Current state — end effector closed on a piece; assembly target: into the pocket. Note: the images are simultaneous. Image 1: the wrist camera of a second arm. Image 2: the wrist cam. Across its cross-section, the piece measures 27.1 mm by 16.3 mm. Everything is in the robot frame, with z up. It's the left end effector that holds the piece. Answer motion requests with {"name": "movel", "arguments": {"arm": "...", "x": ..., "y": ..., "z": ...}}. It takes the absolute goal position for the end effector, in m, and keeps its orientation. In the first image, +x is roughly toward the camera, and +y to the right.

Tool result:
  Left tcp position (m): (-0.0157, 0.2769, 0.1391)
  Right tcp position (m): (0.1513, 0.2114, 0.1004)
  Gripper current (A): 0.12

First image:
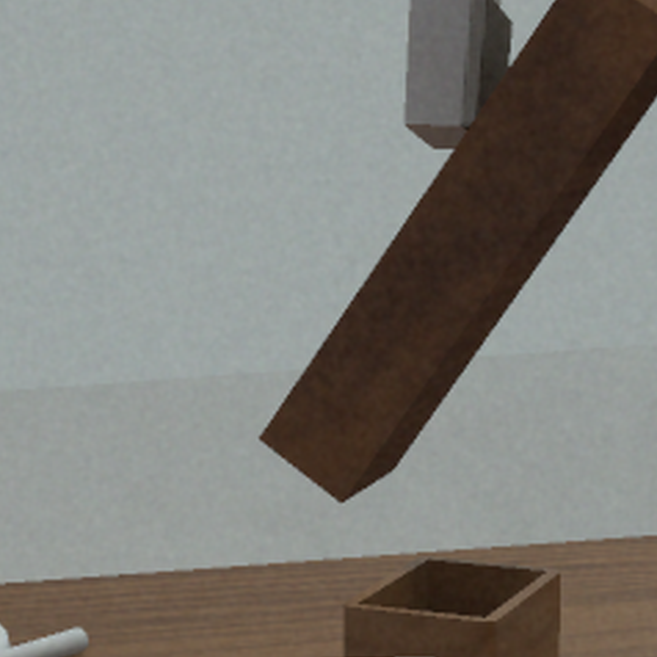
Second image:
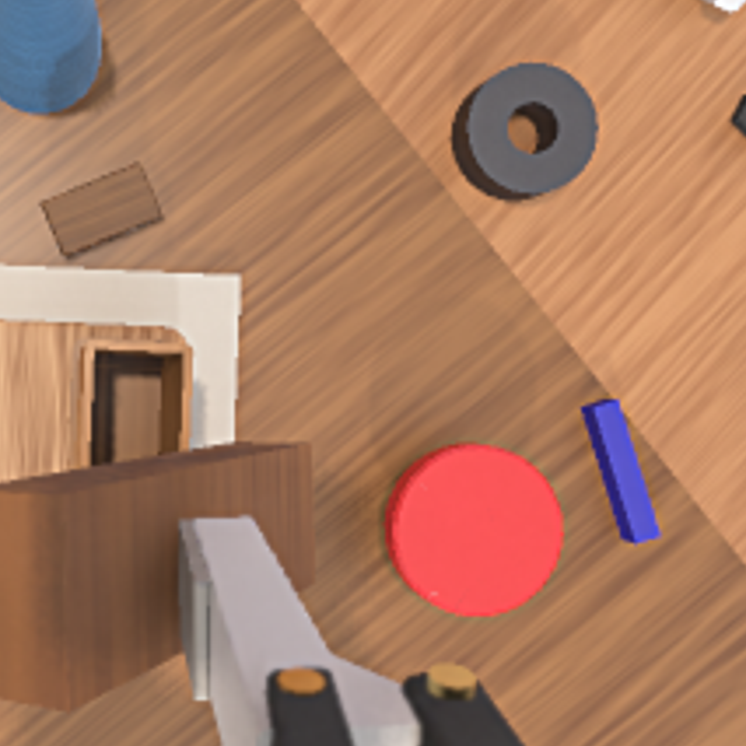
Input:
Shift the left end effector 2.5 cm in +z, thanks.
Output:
{"name": "movel", "arguments": {"arm": "left", "x": -0.0157, "y": 0.2769, "z": 0.1641}}
